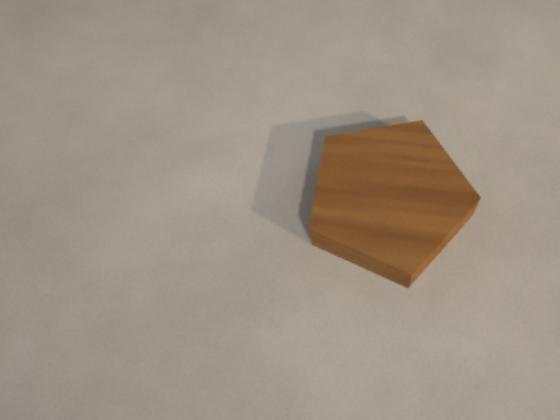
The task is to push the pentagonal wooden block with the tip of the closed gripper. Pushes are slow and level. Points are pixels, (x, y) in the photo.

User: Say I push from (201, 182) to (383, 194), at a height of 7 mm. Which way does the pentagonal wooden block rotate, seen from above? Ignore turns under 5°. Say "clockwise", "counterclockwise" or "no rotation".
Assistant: no rotation
